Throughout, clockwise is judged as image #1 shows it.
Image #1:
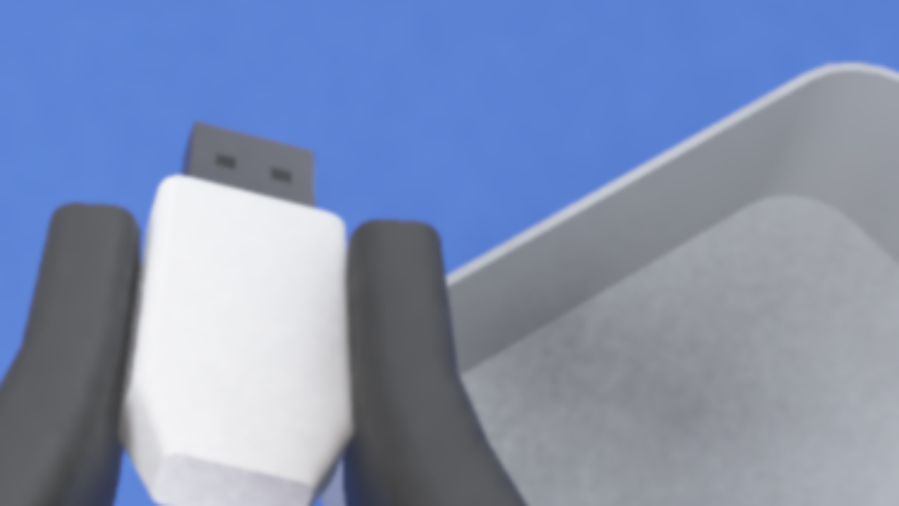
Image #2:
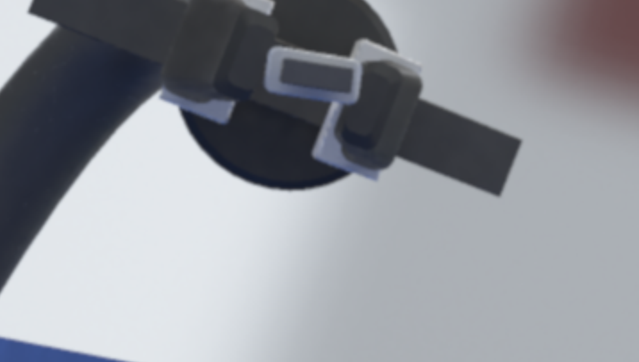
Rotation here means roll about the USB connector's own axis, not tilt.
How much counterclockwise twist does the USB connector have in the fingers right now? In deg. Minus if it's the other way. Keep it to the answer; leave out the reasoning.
-13
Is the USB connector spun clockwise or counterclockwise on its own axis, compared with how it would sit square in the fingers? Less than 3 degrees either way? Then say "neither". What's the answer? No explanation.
clockwise
